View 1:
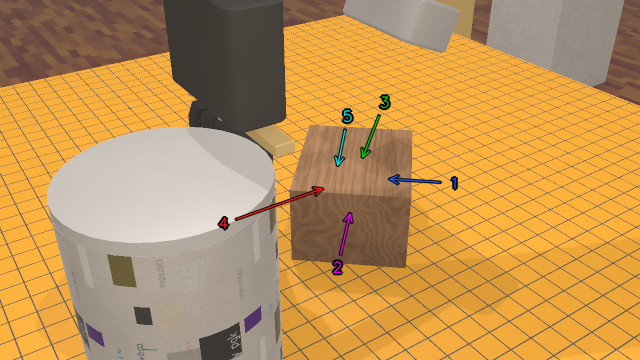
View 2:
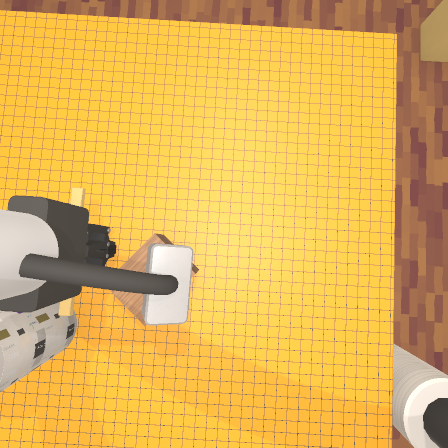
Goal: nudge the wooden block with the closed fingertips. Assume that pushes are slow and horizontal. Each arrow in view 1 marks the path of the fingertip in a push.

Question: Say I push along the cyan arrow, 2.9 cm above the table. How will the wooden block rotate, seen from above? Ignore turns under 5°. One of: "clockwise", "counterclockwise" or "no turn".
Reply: counterclockwise

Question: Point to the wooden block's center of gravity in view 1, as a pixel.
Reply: (354, 192)
